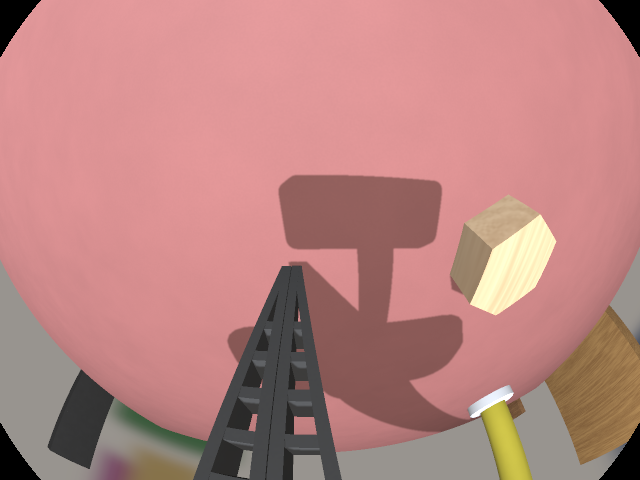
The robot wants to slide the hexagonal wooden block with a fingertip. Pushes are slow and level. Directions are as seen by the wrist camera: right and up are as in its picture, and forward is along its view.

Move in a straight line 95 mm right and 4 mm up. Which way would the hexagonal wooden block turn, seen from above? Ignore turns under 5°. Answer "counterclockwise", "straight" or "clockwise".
straight

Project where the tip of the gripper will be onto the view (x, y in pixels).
(497, 256)

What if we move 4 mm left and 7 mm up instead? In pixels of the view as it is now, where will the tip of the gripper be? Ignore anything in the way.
(282, 253)
